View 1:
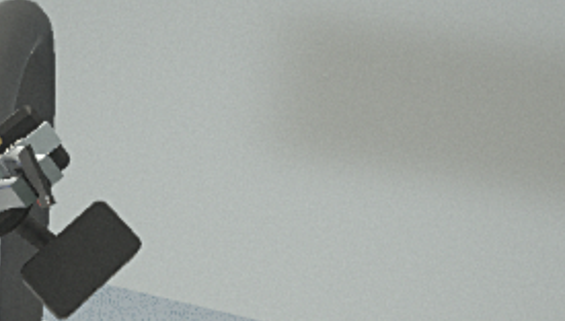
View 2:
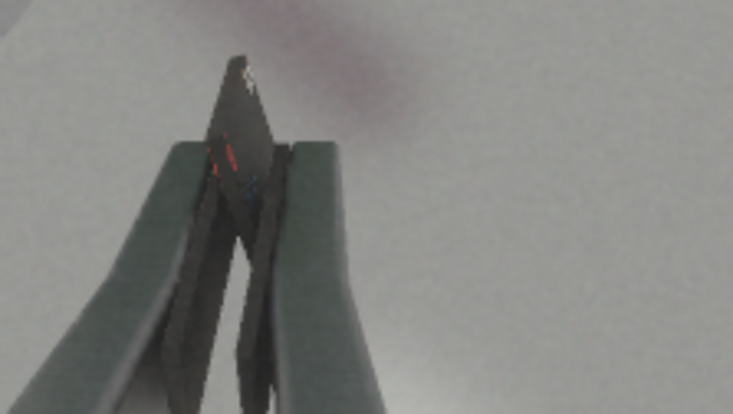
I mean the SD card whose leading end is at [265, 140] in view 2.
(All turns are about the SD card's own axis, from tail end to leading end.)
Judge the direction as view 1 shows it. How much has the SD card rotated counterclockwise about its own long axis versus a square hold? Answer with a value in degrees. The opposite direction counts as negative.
-15

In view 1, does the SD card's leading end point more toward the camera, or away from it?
toward
